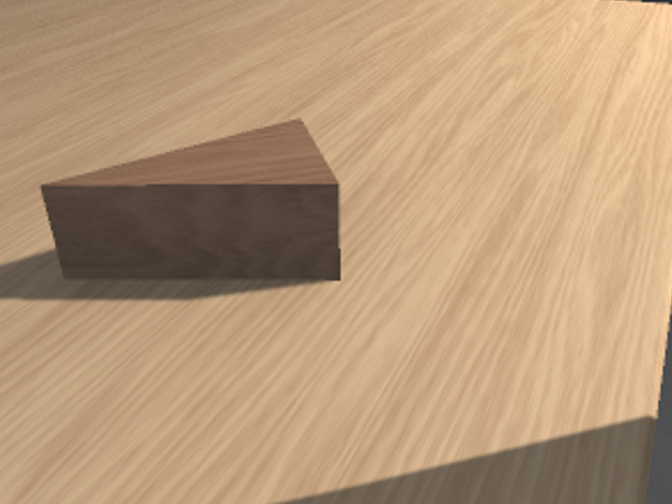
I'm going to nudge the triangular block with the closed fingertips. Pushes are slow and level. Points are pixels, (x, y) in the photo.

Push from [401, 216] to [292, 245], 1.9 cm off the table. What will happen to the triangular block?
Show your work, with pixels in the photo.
In the photo, it goes mostly left.
The center of mass is at [234, 206].
The push's line passes below the center of mass.
Pushing left, below the center of mass, turns it clockwise.
Answer: It slides, and turns clockwise by about 25° (seen from above).
